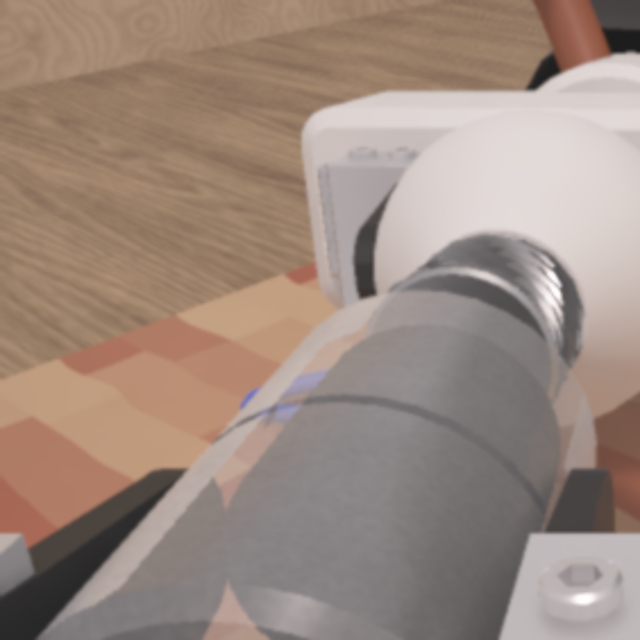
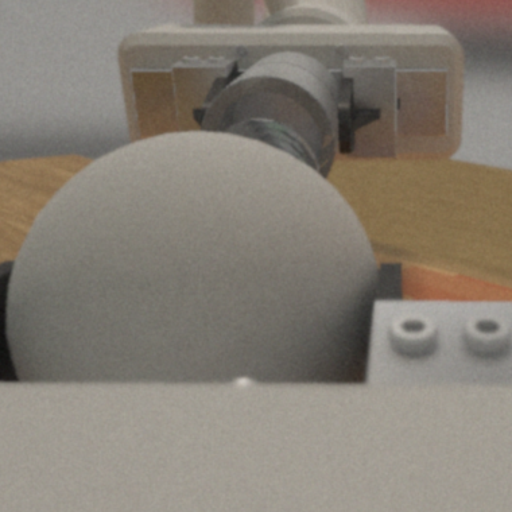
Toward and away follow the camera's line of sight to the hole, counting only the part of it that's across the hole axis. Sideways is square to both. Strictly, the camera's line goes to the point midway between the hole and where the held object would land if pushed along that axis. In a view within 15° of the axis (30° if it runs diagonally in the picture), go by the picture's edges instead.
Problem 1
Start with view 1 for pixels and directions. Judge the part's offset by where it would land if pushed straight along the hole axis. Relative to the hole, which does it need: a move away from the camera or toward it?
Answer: toward
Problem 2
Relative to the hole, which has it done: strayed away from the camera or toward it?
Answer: away
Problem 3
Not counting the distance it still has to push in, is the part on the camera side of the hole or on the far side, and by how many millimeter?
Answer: On the far side, 1.7 mm.
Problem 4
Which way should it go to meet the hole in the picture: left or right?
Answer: Right
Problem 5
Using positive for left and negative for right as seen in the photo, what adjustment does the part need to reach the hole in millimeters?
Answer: -1.7 mm
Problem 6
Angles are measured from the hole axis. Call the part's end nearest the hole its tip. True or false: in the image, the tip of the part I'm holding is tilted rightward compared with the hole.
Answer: False
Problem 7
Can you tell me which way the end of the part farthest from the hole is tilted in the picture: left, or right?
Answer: Right
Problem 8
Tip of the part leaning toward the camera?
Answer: Yes
